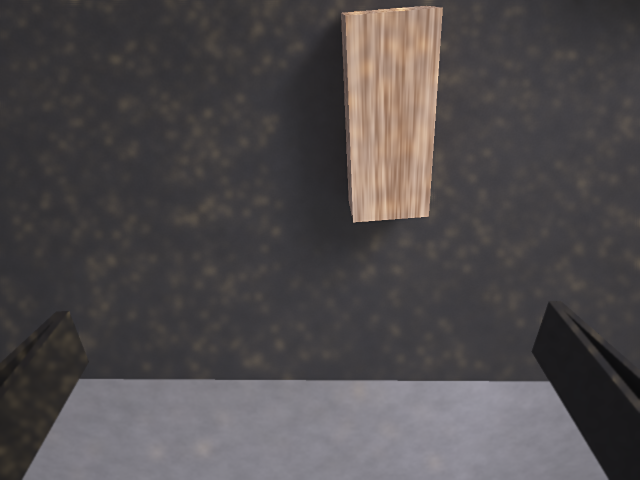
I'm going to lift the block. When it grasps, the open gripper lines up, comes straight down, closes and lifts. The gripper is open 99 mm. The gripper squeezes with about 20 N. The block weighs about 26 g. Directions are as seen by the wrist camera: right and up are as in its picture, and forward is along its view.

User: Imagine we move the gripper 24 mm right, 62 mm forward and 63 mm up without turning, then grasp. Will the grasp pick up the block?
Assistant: Yes
